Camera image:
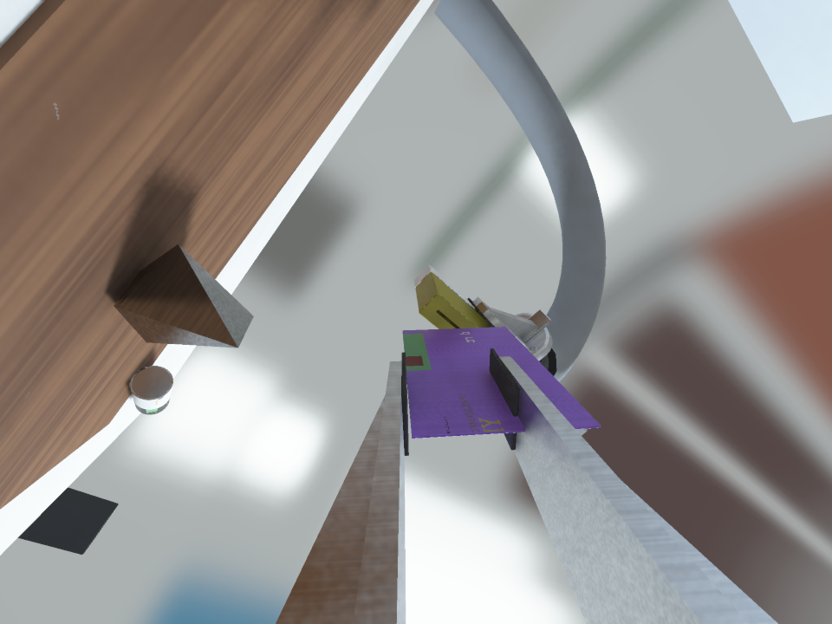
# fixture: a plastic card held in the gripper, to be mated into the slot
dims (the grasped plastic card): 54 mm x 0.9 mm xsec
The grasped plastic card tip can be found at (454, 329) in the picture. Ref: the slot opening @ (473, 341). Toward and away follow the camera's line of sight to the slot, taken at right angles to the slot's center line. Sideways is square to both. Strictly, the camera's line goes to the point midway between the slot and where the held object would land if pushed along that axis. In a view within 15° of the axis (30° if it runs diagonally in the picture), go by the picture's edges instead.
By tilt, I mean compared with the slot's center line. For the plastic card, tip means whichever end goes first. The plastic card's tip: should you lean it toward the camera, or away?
toward
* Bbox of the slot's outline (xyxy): [436, 310, 506, 369]
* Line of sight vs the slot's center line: 32 deg
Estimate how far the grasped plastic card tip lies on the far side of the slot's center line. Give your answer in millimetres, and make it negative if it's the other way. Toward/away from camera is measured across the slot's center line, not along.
-12.2
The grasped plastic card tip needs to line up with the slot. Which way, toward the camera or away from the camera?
Away
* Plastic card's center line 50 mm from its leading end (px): (477, 373)
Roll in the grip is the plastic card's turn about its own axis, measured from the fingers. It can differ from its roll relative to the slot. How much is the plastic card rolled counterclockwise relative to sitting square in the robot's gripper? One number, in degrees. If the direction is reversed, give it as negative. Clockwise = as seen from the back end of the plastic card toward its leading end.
-1
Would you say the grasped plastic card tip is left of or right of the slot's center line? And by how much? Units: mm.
Left, 7.0 mm
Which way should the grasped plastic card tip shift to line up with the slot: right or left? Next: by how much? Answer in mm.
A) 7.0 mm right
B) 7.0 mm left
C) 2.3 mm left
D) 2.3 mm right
A
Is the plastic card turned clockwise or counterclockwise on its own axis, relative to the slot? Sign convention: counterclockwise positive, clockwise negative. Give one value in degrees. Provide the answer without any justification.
43
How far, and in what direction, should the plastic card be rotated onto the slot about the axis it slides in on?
43 degrees clockwise
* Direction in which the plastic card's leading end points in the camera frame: [-0.08, -0.30, 0.95]
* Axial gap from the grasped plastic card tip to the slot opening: 2.1 mm
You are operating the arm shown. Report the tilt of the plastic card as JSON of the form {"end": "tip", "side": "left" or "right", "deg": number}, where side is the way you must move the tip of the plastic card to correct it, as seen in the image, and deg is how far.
{"end": "tip", "side": "right", "deg": 4}
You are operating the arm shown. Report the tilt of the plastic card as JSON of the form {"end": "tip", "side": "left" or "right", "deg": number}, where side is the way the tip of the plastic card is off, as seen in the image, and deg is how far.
{"end": "tip", "side": "left", "deg": 4}
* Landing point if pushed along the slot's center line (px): (453, 327)
